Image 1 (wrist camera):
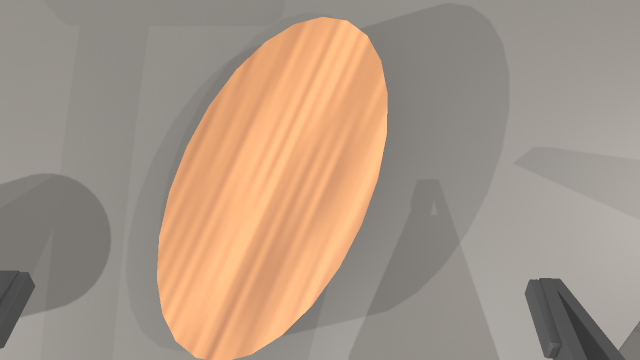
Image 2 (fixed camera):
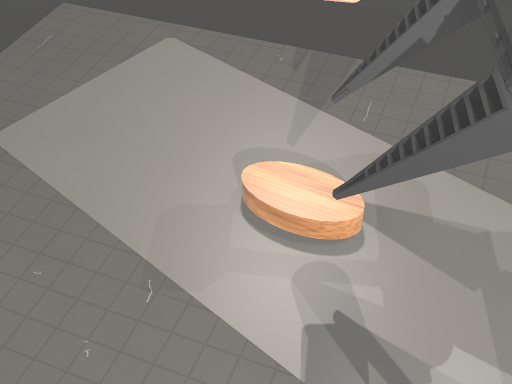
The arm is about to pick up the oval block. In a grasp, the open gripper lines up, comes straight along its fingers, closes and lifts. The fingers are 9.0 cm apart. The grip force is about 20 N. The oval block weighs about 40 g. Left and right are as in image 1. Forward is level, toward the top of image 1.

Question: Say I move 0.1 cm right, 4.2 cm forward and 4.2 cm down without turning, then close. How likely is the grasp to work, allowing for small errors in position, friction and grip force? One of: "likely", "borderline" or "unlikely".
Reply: borderline
